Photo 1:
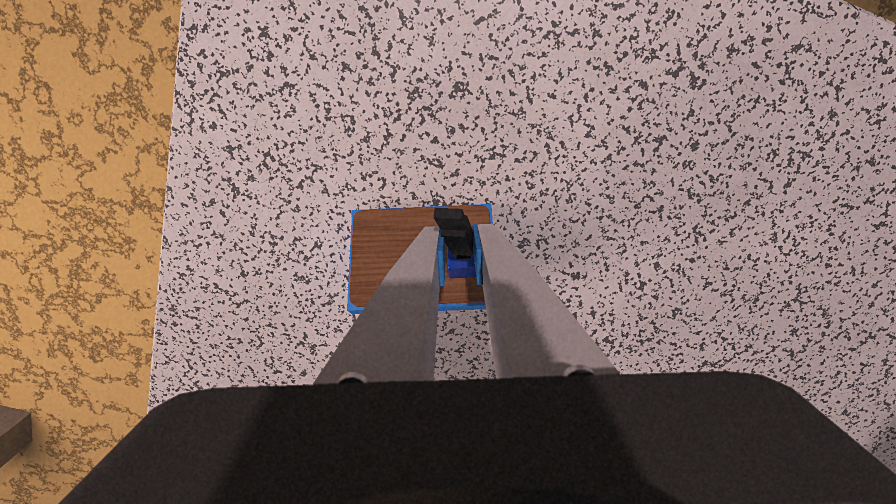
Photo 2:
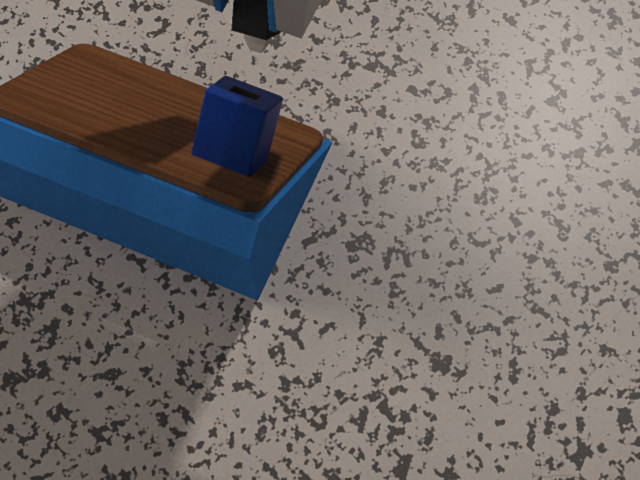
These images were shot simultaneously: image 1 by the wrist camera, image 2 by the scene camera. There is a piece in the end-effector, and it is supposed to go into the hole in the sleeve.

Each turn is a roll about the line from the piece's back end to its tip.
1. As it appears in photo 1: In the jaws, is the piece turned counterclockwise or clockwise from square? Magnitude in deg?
clockwise, 9 deg
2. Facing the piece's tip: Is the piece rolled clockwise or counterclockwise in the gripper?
counterclockwise
